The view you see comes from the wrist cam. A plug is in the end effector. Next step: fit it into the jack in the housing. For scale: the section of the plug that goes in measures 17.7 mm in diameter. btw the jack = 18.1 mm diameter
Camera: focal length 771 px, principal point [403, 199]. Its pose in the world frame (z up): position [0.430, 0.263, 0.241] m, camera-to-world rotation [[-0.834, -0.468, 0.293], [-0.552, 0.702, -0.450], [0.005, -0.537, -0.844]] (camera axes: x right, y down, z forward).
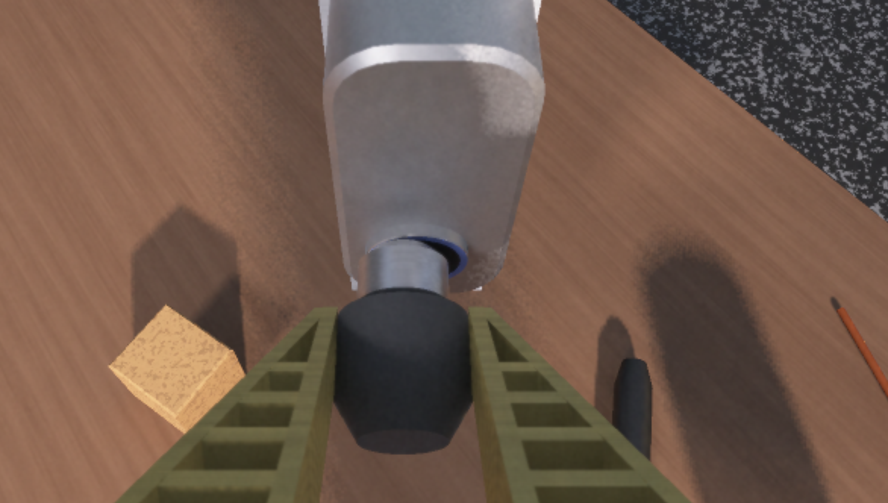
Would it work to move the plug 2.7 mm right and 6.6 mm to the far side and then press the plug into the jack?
Yes. It's already straight, so go ahead.

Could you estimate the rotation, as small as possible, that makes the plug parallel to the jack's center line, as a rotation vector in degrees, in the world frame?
[0, 0, 0]

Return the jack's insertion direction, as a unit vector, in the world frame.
[0.55, -0.83, 0.00]

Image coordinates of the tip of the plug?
[403, 254]

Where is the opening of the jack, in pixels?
[416, 261]

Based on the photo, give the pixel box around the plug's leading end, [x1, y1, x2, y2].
[372, 239, 434, 269]

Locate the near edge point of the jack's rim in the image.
[416, 239]

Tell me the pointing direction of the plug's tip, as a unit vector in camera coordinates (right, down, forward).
[0.00, -0.84, 0.54]

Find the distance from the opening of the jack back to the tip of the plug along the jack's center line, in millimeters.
2.0 mm

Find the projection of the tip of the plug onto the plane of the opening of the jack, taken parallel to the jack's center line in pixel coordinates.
[403, 246]
